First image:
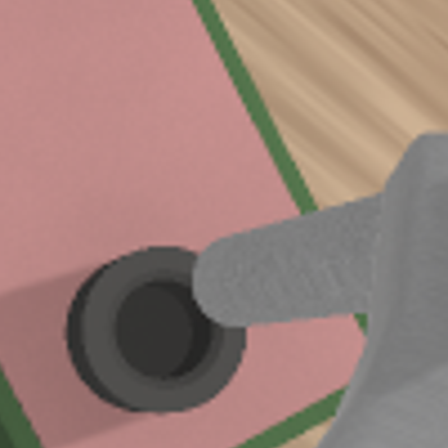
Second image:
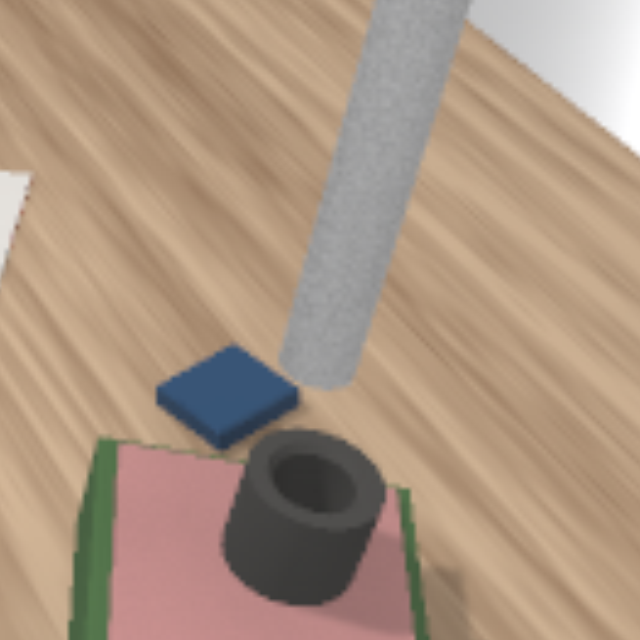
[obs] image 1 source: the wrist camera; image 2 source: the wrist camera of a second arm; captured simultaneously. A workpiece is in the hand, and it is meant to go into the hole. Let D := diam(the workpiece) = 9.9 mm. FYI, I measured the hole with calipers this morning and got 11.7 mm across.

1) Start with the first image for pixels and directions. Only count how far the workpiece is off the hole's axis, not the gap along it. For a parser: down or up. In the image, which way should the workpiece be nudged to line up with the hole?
down
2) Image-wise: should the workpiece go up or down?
Down
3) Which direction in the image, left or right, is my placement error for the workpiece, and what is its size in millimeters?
Right, 4 mm
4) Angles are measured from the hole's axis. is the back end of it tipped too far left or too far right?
right
